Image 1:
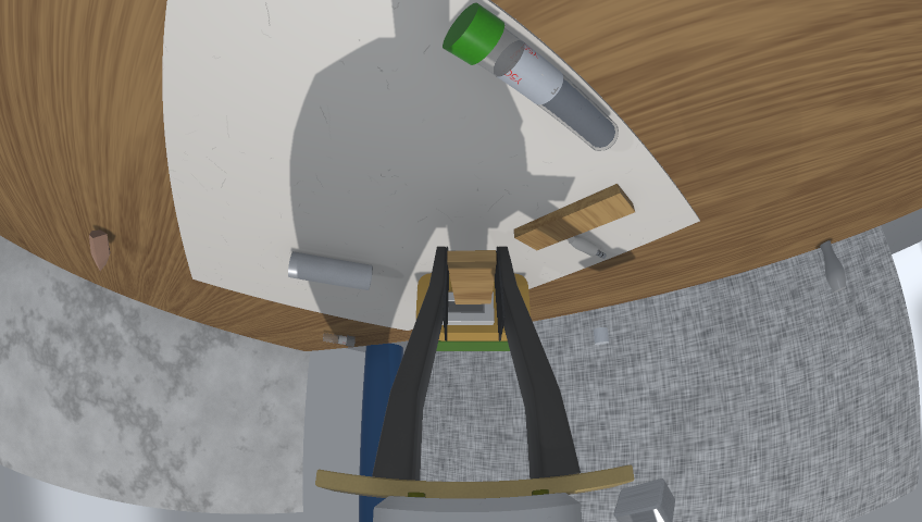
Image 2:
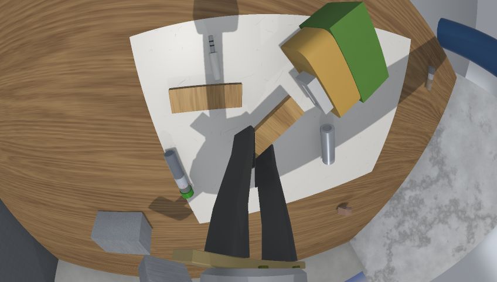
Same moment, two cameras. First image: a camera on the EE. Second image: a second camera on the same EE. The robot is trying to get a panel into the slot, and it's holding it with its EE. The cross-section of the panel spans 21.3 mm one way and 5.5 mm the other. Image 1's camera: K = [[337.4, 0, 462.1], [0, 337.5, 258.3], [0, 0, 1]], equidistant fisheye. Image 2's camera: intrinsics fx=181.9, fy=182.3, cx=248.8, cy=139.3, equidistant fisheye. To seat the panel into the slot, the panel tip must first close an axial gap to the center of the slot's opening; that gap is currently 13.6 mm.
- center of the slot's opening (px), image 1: (466, 306)
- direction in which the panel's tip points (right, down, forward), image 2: [0.70, -0.67, -0.25]
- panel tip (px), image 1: (473, 300)
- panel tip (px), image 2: (296, 103)
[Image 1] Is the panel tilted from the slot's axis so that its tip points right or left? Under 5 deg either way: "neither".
neither
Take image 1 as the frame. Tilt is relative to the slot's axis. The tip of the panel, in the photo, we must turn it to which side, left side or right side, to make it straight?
left
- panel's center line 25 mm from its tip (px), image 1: (472, 285)
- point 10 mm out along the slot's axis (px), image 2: (302, 104)
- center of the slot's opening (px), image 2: (311, 96)
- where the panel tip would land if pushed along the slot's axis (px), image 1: (472, 306)
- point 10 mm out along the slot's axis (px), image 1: (466, 301)
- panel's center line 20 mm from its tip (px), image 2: (279, 120)
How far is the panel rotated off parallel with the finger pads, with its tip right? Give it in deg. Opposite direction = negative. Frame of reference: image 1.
2
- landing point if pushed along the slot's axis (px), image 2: (308, 93)
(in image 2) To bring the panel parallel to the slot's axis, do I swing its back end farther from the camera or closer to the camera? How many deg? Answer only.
1 deg closer
